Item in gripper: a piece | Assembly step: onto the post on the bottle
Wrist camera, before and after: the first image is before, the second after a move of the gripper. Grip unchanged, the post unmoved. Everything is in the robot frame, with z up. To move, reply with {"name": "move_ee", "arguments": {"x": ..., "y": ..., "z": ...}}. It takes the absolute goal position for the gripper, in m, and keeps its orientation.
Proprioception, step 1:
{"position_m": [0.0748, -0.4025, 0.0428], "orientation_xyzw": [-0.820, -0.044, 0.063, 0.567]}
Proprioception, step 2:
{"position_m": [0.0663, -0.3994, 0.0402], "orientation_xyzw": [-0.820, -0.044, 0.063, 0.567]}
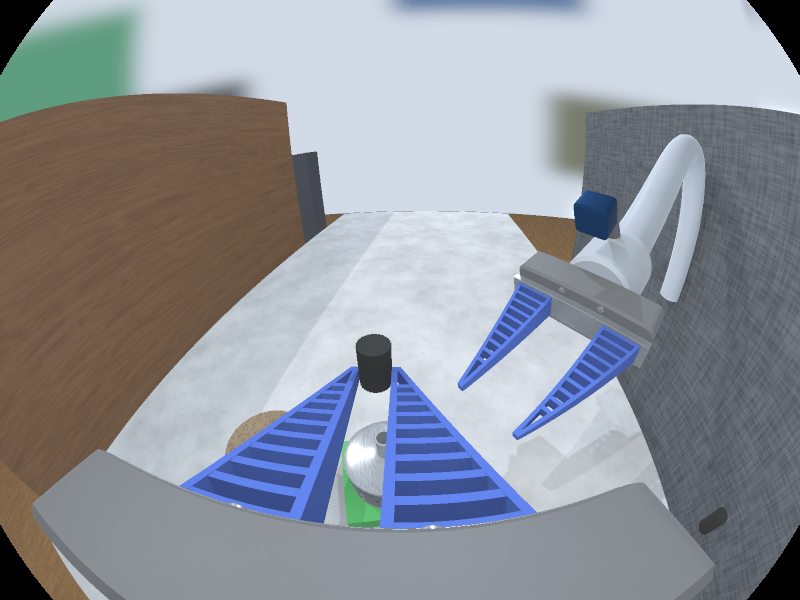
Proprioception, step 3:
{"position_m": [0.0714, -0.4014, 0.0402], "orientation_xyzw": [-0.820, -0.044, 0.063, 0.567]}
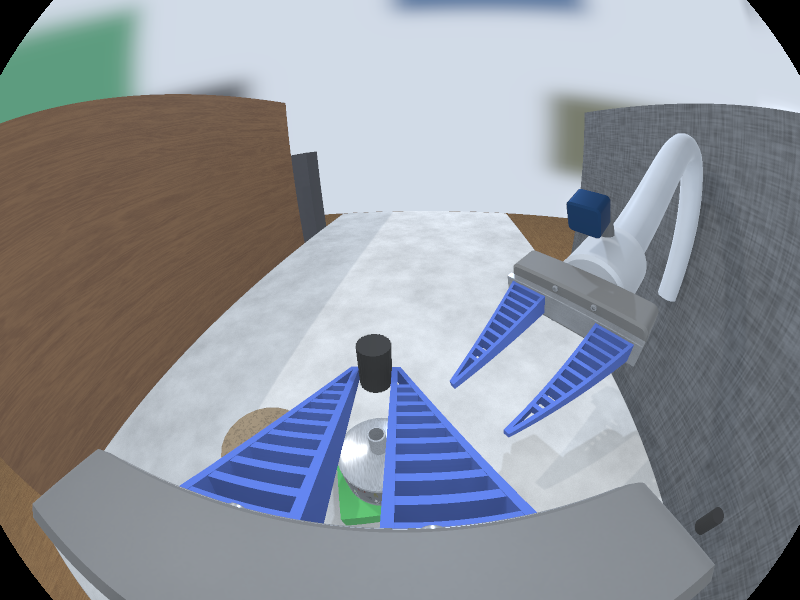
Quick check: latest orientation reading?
[-0.820, -0.044, 0.063, 0.567]
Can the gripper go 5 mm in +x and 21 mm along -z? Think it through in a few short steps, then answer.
Now at [0.0714, -0.4014, 0.0402]
Move by [0.0050, 0.0000, -0.0210]
x: 0.0714 + 0.0050 = 0.0764
y: -0.4014 + 0.0000 = -0.4014
z: 0.0402 - 0.0210 = 0.0192
Answer: {"name": "move_ee", "arguments": {"x": 0.0764, "y": -0.4014, "z": 0.0192}}
